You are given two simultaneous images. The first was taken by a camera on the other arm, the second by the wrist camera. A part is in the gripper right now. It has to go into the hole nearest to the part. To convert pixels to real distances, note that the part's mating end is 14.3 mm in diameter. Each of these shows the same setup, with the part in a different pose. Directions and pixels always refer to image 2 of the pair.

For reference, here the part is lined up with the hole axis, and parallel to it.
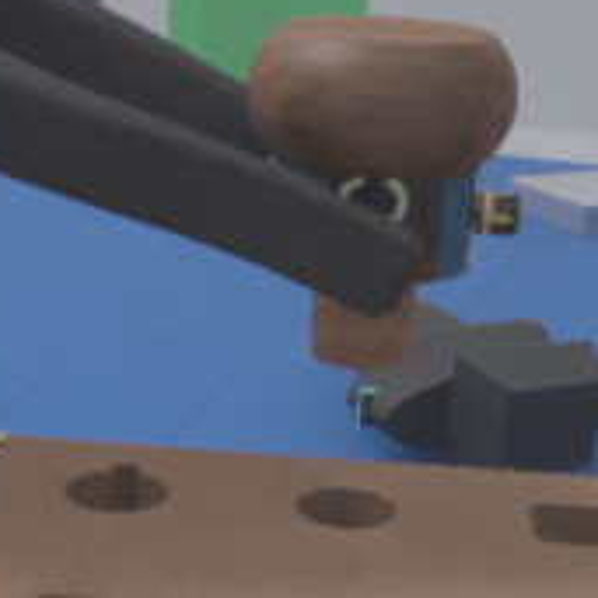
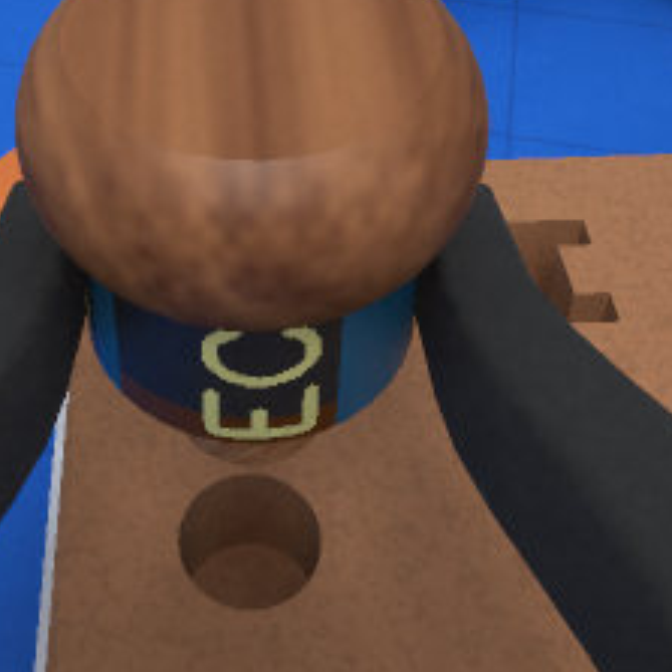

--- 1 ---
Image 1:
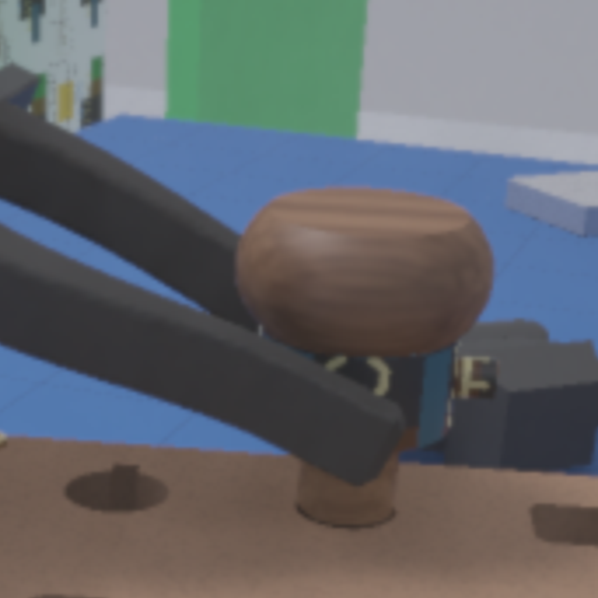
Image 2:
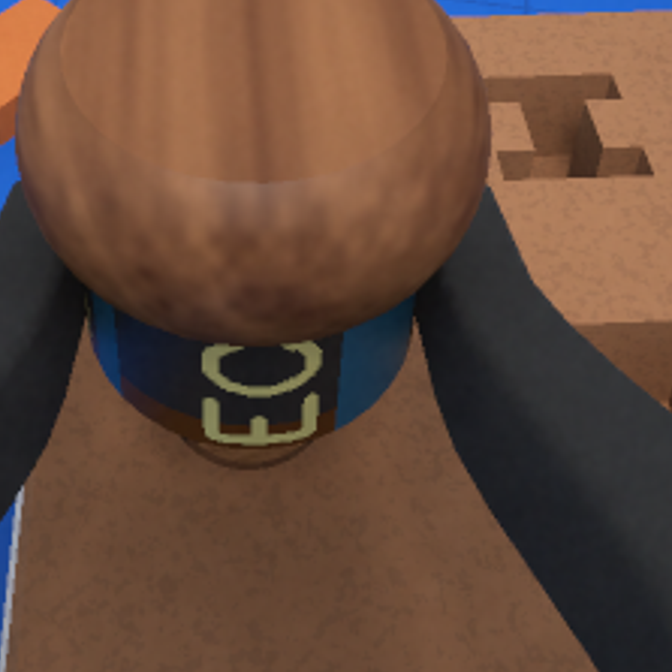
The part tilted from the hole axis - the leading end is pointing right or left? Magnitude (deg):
left, 0.3°

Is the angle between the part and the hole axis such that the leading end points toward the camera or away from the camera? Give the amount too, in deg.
away, 0.3°

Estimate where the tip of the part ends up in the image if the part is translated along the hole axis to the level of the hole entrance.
(249, 397)

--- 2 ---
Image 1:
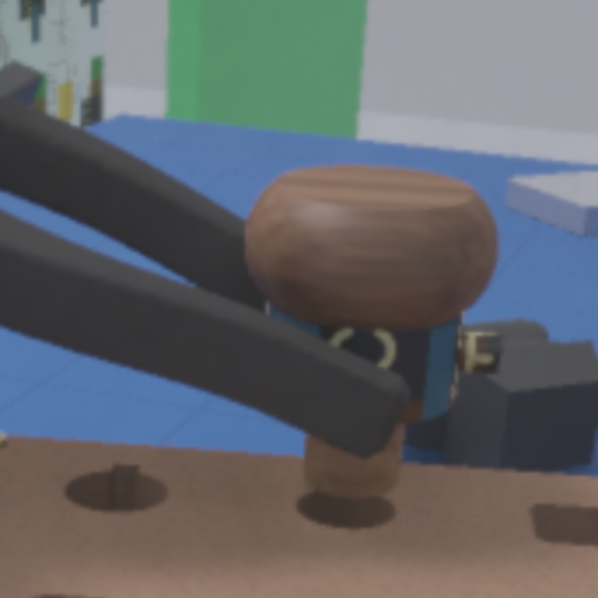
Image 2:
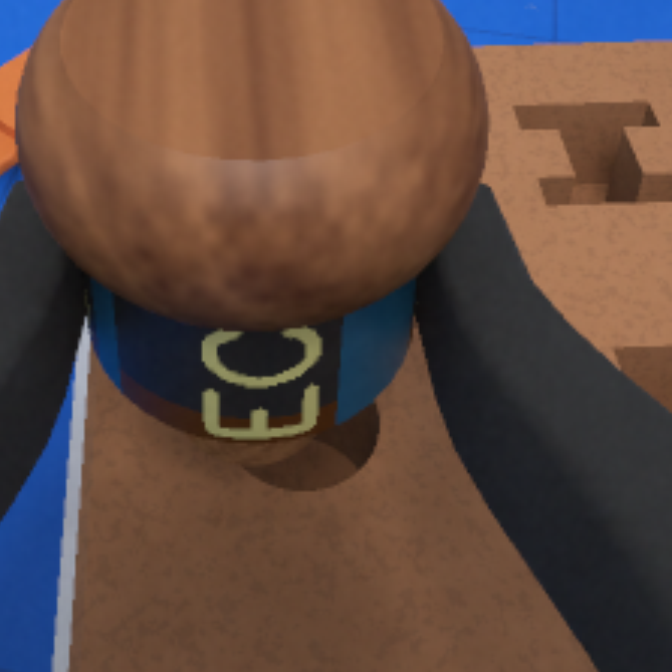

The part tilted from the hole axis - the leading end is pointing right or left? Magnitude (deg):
0.0°

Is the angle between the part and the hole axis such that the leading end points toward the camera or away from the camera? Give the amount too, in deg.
0.0°

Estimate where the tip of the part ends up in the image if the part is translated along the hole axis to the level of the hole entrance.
(250, 416)

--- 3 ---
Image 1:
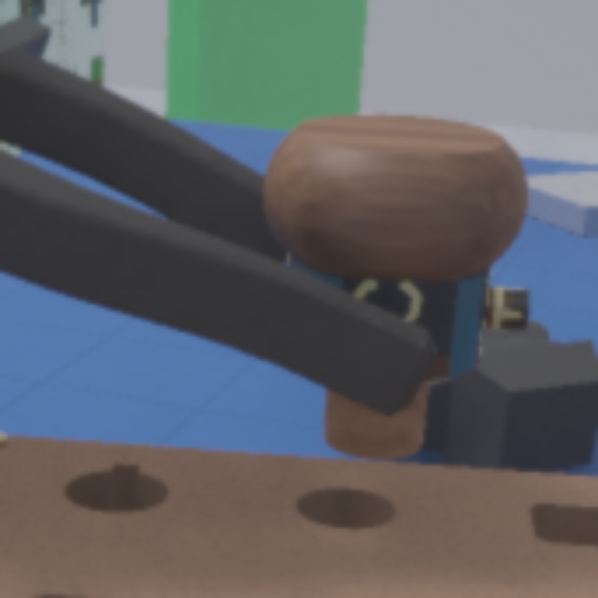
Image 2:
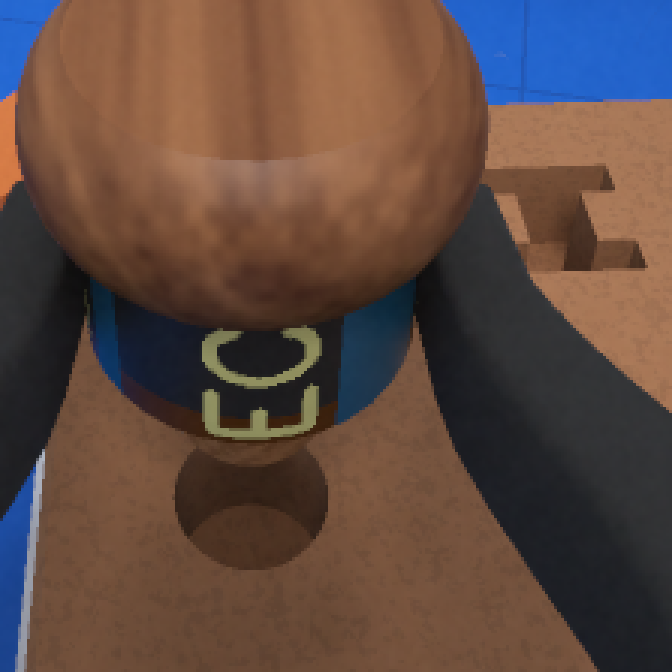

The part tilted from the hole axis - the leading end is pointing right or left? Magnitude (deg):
0.0°

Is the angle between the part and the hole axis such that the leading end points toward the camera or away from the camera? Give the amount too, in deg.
0.0°

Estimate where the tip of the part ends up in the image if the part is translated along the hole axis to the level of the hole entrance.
(250, 466)

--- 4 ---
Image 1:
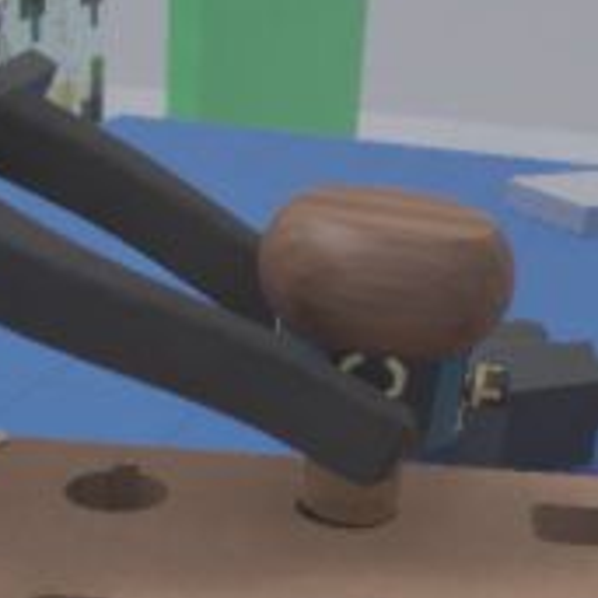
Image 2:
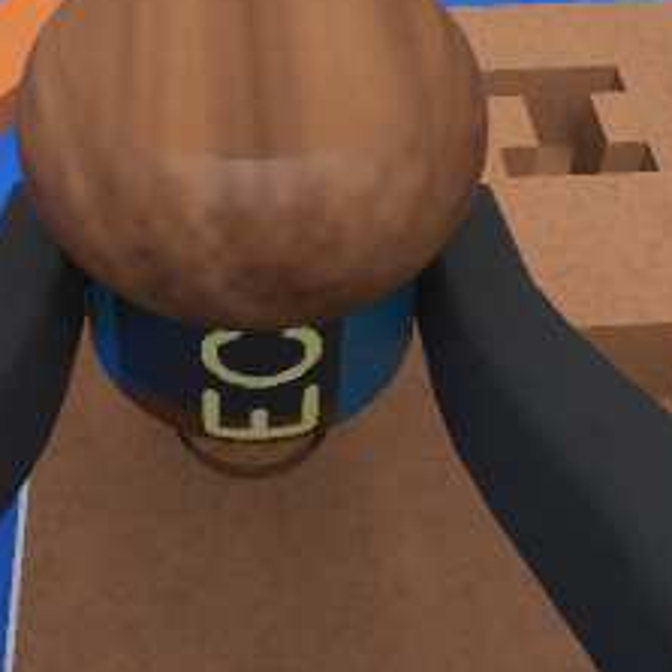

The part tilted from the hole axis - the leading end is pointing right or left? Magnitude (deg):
left, 0.1°

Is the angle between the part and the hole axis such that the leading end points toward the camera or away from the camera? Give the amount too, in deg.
toward, 4.3°

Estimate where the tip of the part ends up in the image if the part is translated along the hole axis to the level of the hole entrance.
(250, 403)
